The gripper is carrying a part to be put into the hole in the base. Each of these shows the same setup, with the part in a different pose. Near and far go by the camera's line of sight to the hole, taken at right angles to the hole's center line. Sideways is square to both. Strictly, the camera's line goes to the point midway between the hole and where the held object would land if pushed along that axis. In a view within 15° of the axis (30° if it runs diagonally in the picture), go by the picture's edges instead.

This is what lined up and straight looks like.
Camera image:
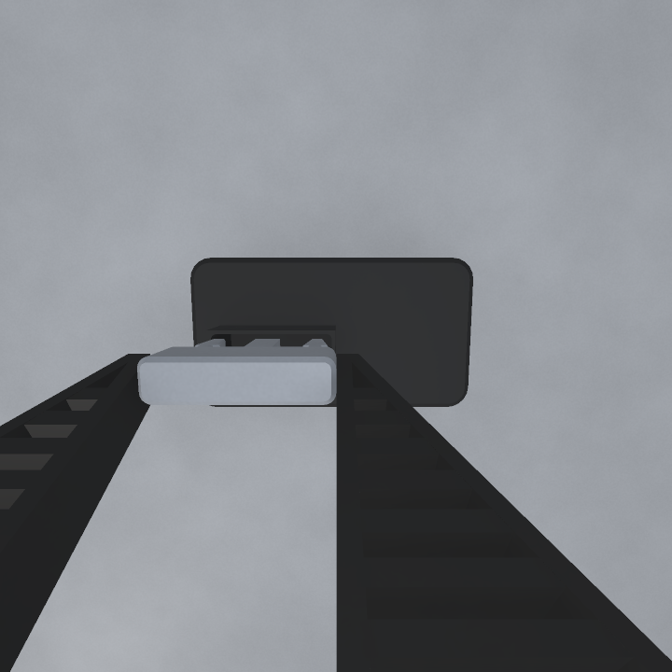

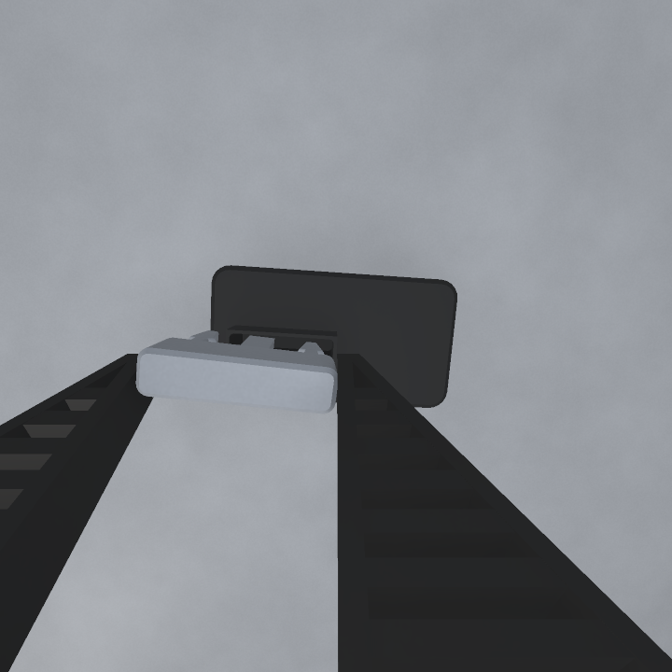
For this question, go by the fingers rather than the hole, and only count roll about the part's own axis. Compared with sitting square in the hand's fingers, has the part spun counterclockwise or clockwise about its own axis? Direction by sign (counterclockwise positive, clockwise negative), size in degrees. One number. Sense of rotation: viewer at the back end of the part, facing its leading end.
-7
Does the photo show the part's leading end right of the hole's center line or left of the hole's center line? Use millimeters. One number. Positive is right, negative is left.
-3
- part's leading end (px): (261, 348)

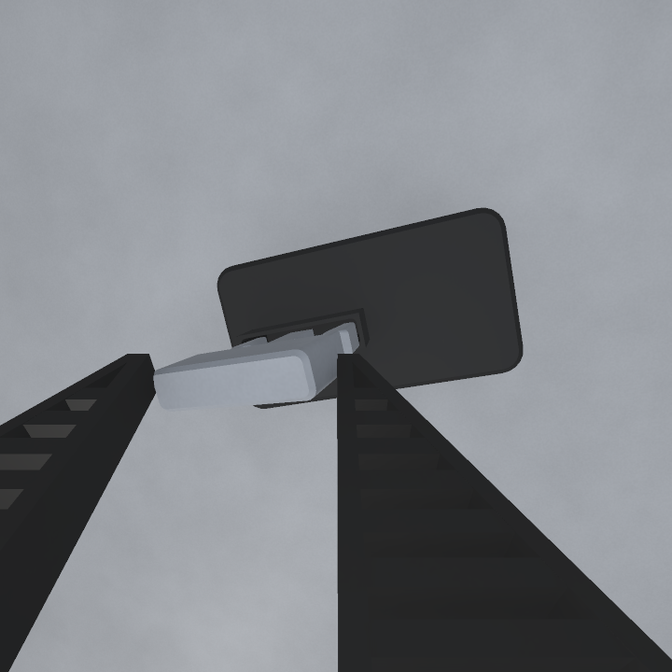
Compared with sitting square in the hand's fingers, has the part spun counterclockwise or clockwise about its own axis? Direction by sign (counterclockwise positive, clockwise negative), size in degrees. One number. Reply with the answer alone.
+13
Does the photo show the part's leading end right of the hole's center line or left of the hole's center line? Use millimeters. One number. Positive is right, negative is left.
+4
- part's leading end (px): (305, 342)

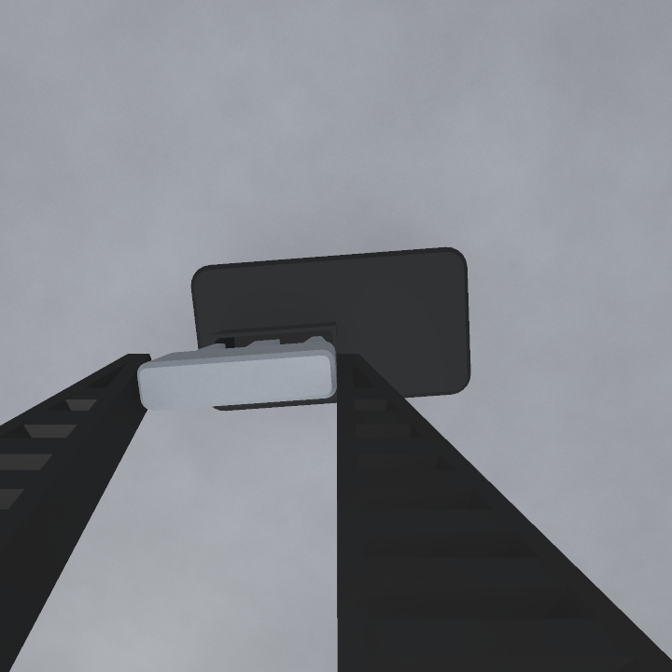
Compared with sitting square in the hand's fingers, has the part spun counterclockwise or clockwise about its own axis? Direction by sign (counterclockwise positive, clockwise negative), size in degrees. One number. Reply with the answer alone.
+4
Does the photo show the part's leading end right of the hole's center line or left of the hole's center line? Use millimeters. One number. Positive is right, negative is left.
0
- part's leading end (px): (268, 351)

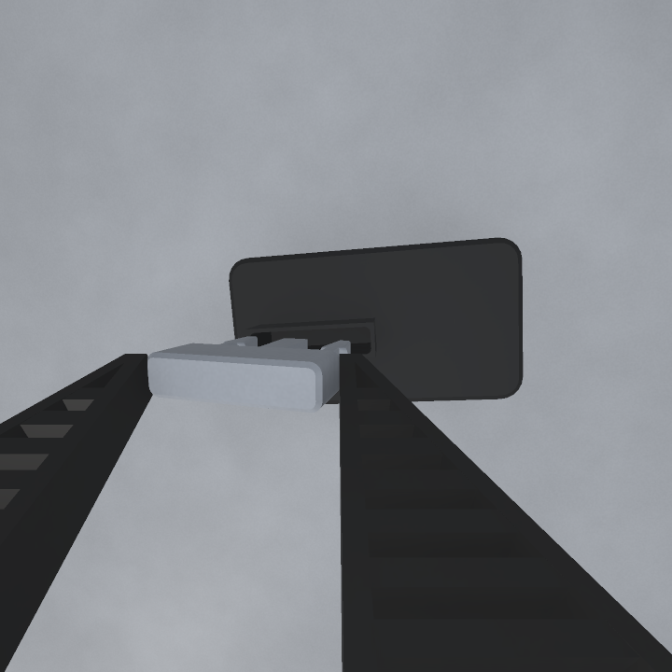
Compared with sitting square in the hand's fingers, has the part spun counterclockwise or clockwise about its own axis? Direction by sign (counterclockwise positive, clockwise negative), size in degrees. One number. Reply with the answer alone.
0
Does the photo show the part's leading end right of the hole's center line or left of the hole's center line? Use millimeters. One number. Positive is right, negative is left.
-3
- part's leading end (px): (296, 350)

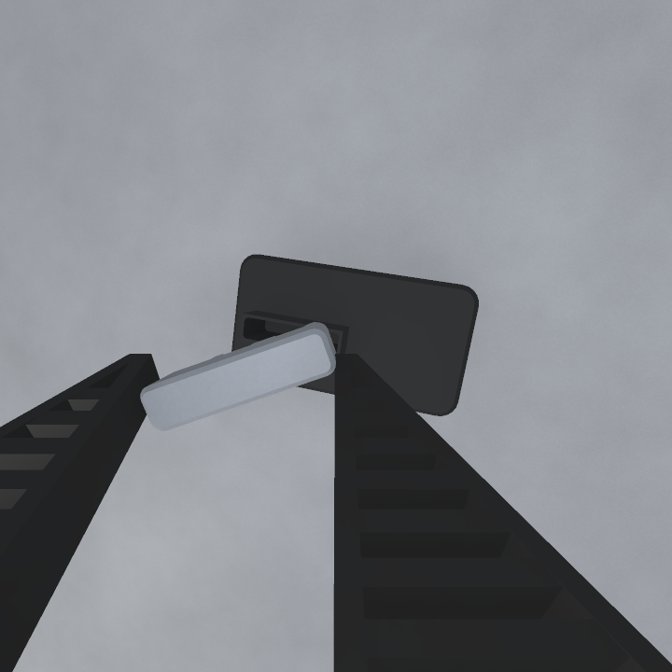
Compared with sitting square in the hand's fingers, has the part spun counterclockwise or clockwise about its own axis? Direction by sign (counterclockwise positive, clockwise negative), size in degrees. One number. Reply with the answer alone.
+19
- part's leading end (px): (268, 350)

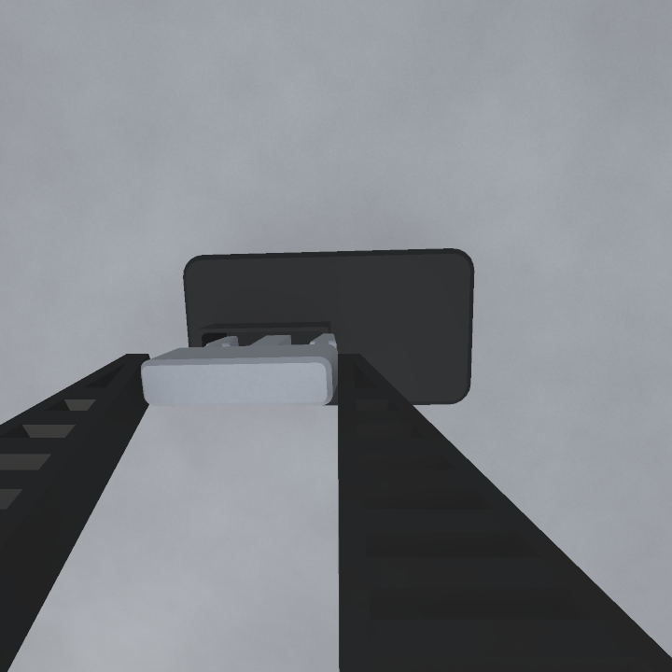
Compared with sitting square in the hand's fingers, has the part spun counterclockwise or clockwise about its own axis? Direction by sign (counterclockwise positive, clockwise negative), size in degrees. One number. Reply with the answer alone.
+3
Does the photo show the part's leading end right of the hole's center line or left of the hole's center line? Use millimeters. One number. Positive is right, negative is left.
+6
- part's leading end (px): (279, 346)
